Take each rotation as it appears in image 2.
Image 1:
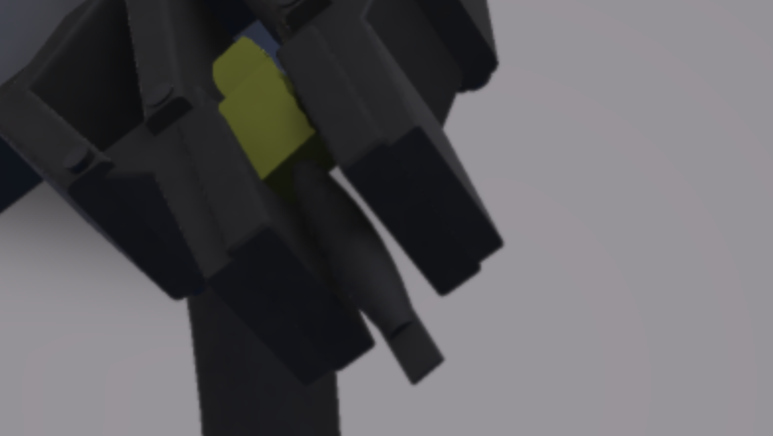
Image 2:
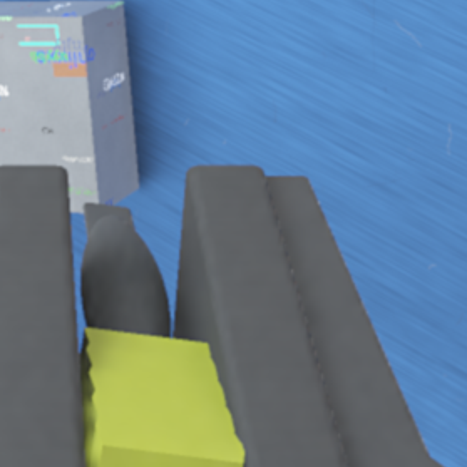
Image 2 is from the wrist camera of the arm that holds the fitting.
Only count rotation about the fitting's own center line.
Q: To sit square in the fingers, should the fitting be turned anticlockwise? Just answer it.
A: Yes
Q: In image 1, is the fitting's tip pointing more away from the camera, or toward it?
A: Toward
